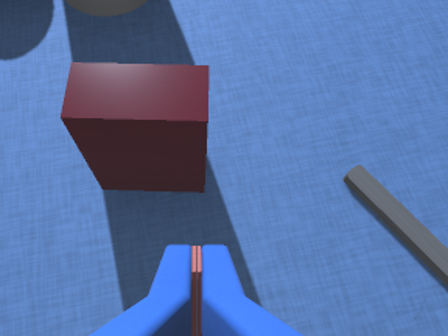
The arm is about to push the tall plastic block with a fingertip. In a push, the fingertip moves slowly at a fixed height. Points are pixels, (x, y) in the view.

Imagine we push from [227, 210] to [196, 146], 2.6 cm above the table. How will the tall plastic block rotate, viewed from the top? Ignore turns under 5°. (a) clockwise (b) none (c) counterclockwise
c
